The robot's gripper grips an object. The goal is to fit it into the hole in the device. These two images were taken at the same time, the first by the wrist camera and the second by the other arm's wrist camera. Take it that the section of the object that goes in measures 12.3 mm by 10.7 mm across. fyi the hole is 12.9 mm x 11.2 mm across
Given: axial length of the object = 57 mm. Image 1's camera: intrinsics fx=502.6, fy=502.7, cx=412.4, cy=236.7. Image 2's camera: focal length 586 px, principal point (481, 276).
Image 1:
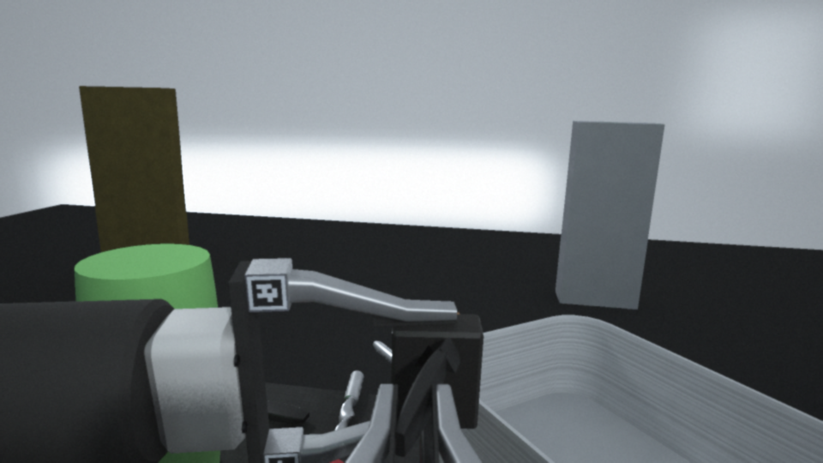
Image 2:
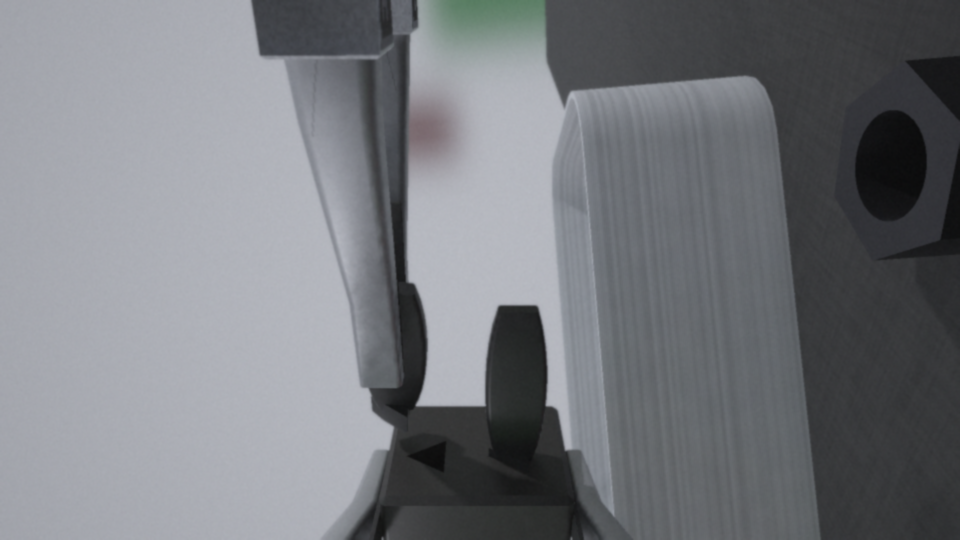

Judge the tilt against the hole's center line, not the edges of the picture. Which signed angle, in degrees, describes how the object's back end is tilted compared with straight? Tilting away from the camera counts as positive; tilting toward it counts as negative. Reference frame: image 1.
+3°
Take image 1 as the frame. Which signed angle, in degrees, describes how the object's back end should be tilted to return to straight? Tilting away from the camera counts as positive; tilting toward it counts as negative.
-3°
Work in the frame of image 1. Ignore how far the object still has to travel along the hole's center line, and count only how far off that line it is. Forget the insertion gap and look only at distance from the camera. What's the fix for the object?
Move it away from the camera.
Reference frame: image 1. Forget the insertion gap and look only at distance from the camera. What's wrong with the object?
Too close to the camera.
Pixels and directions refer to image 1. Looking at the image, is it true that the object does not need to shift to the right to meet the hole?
Yes
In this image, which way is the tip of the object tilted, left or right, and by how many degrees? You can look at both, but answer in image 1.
Right, 20 degrees
